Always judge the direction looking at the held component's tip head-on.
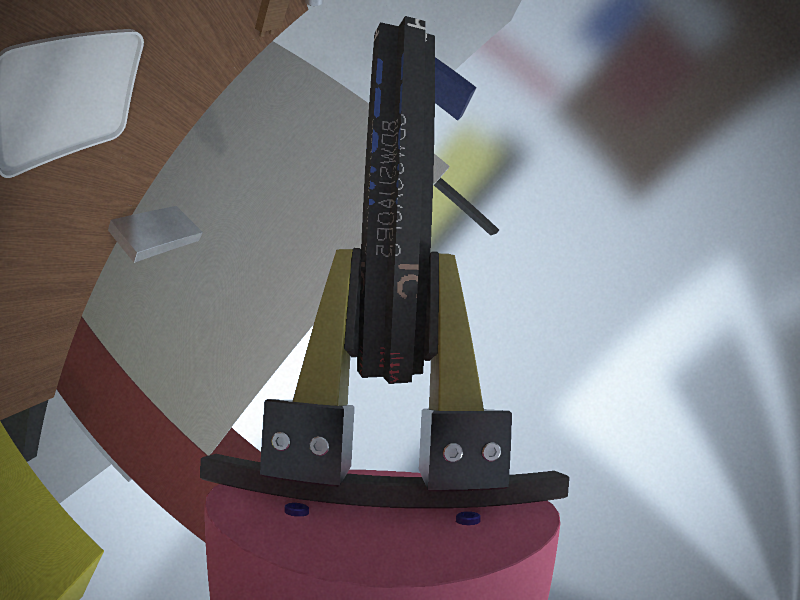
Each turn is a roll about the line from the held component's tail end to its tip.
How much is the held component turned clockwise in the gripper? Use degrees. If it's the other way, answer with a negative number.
-19
